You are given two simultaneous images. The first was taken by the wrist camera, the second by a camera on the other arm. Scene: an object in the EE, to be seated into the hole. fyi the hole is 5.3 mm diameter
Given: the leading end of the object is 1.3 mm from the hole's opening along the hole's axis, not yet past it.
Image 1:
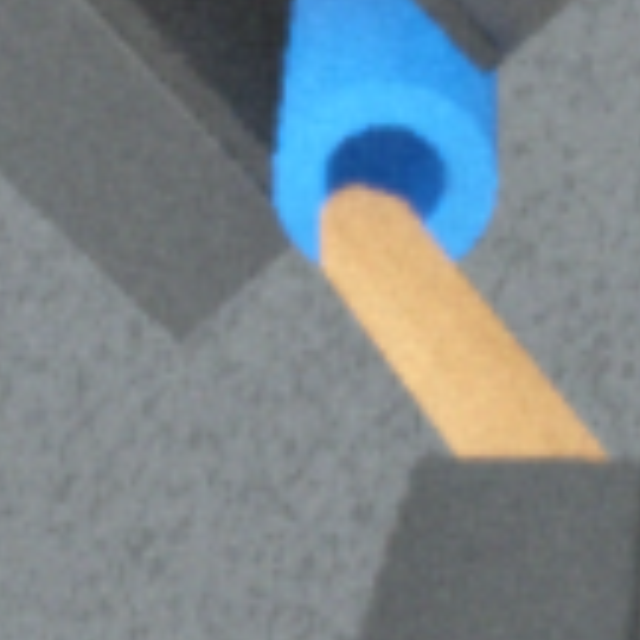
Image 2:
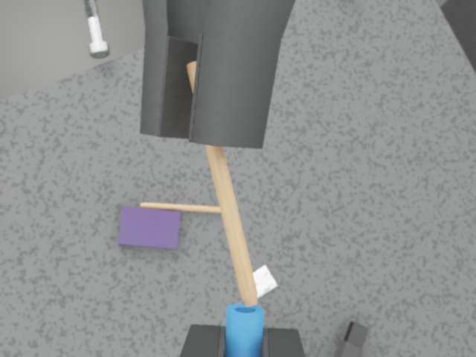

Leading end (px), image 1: (350, 218)
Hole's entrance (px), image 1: (385, 184)
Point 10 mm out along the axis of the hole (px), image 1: (379, 298)
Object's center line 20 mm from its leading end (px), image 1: (505, 421)
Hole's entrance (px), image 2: (245, 309)
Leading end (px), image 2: (251, 305)
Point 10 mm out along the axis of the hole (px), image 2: (246, 271)
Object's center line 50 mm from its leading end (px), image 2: (207, 120)
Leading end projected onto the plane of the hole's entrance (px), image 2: (251, 310)
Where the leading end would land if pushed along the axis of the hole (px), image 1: (351, 203)
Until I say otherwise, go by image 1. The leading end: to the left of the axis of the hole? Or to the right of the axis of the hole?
Left
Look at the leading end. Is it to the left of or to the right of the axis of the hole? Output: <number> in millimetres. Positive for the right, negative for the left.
-1.4
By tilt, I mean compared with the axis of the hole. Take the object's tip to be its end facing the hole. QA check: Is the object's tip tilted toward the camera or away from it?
The tip is tilted 5° away from the camera.
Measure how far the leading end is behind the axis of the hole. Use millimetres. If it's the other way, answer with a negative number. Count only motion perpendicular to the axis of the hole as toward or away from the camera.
+1.0
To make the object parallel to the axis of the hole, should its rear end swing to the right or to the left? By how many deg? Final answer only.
Left, 19 degrees
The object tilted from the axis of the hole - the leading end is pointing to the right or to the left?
Left
